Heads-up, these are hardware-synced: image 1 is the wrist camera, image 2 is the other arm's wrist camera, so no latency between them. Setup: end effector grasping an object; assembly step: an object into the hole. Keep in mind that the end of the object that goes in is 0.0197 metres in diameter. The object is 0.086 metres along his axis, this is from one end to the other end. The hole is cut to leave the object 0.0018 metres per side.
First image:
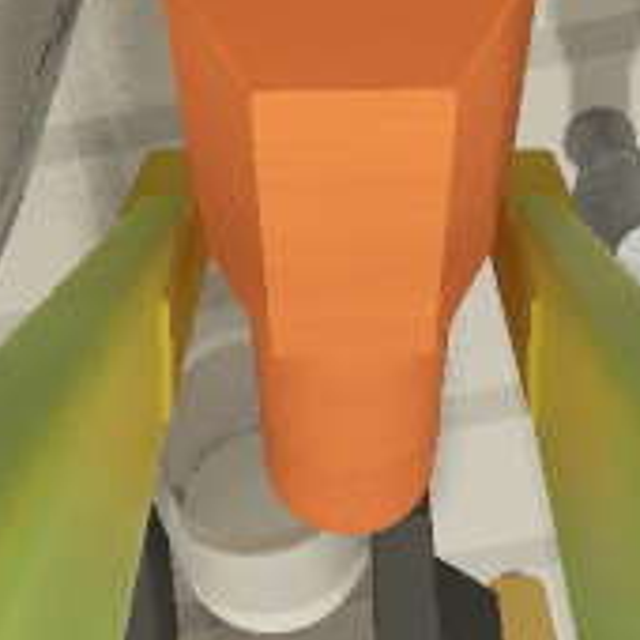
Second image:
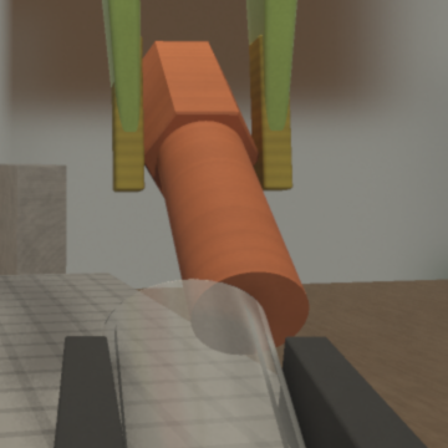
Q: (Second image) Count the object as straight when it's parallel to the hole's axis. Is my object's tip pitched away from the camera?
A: No.

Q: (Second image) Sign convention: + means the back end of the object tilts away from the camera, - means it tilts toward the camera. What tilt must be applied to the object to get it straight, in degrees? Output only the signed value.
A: -6

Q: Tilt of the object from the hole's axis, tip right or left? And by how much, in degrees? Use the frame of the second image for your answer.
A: Right, 1 degree

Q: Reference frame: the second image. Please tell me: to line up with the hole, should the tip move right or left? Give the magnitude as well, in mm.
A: Left, 11.3 mm

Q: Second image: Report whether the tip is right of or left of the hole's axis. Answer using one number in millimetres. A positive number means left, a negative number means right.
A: -11.3
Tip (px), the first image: [350, 449]
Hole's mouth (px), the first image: [256, 434]
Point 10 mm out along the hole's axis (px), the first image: [250, 405]
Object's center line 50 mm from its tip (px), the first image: [350, 223]
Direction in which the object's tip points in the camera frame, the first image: [0.00, 0.66, 0.75]
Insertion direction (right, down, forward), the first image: [0.01, 0.58, 0.81]
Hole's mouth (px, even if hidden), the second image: [183, 332]
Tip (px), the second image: [249, 315]
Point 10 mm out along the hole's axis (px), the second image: [174, 286]
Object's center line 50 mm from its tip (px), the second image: [199, 153]
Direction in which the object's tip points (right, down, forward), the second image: [-0.01, 0.55, -0.83]
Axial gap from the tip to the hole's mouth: 1.6 mm
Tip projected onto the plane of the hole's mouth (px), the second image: [251, 322]
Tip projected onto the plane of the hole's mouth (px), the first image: [350, 453]
